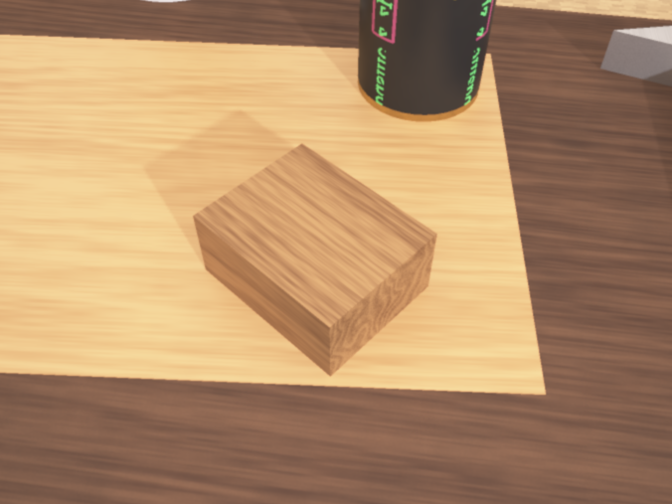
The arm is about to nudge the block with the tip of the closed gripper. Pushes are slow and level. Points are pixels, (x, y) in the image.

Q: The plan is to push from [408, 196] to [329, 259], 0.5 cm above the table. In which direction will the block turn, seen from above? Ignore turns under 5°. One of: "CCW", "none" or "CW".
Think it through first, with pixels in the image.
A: In the image, it goes mostly left.
The center of mass is at [315, 252]. Projected to the push's height, it's at [316, 271].
The push's line passes through the center of mass.
Pushing left, through the center of mass, slides it with almost no turn.
Answer: none
